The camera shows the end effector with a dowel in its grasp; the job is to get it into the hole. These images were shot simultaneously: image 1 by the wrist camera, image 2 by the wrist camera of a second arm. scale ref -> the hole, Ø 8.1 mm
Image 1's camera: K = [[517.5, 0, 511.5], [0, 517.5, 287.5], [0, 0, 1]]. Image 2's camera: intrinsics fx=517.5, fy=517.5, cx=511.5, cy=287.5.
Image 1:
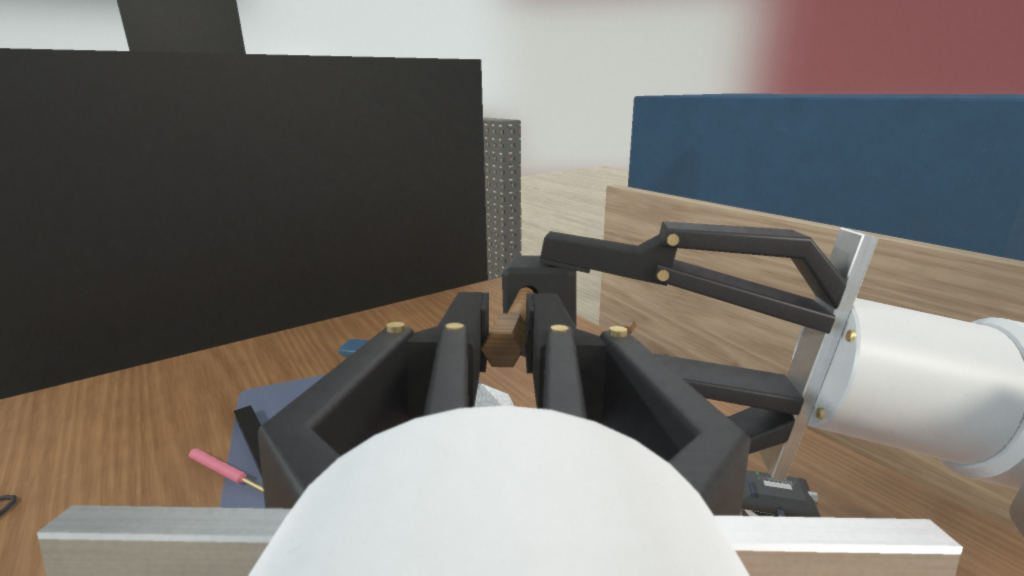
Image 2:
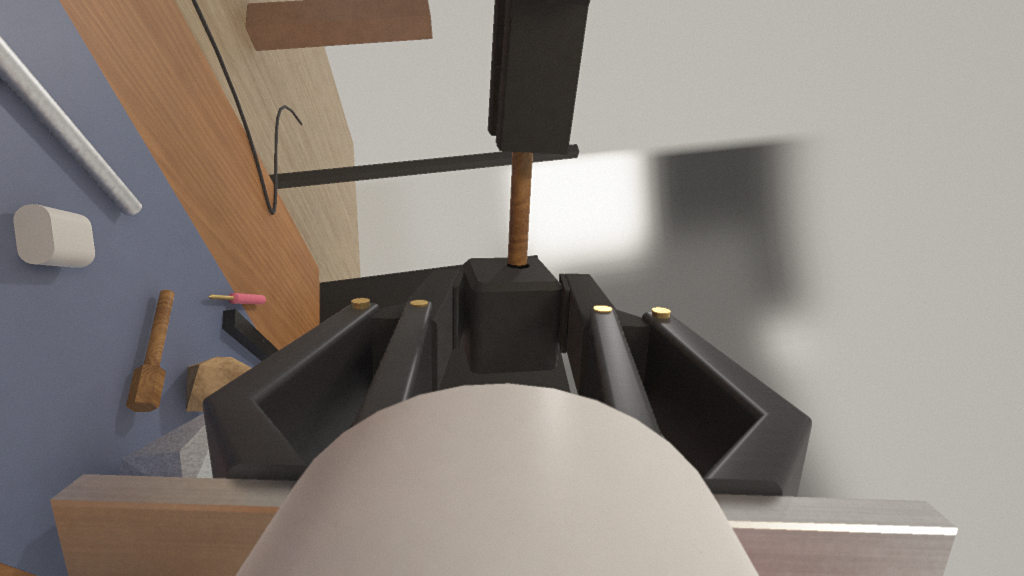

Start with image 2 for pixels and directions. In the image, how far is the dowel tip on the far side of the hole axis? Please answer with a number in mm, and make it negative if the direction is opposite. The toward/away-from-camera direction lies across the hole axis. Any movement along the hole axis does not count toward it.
1.2
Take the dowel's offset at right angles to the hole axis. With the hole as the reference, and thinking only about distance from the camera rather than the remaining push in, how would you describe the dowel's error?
Further from the camera than the target
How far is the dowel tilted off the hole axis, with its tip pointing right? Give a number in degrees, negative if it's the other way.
0
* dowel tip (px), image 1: (526, 295)
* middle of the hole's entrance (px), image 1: (529, 294)
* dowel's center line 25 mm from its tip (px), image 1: (519, 311)
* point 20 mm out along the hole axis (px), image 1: (524, 307)
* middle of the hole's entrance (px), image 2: (518, 265)
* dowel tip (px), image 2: (517, 263)
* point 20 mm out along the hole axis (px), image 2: (521, 209)
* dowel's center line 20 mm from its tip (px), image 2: (519, 207)
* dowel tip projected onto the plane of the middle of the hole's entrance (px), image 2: (517, 264)
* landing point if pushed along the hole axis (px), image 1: (526, 295)
